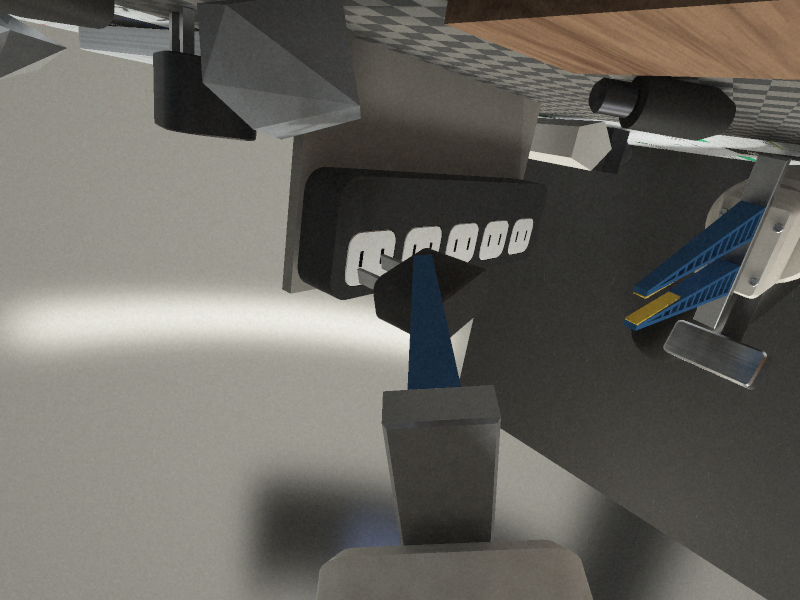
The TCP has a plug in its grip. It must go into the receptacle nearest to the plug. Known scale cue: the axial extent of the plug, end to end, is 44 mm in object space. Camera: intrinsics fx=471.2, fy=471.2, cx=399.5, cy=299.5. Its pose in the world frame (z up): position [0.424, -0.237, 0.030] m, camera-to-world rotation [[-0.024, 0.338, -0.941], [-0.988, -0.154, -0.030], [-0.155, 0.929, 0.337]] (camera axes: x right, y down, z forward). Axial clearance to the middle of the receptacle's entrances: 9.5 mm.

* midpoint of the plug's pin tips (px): (370, 267)
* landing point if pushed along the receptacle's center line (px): (353, 261)
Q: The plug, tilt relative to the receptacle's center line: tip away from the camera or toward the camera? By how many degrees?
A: away, 1°
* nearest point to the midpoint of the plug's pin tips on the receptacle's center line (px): (388, 264)
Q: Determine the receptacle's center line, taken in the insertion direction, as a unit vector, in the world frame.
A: [-0.63, 0.78, 0.00]
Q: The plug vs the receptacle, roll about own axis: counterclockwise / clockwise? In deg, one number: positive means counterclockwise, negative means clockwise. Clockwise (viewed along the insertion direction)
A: 20
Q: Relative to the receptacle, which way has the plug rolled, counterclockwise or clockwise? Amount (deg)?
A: counterclockwise, 20°
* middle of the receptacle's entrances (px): (371, 257)
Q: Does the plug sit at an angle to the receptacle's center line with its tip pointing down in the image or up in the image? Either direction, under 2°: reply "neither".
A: neither
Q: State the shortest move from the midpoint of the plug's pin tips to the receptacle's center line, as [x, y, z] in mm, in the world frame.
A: [-8.2, -6.7, -0.3]
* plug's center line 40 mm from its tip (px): (452, 303)
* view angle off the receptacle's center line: 50°
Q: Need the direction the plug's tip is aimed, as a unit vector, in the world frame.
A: [-0.64, 0.77, -0.01]
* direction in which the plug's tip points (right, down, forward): [-0.74, -0.34, 0.58]
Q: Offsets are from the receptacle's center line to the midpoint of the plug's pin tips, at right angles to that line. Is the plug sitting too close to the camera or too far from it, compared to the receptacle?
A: Too close
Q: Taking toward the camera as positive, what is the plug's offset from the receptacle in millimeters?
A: 10 mm
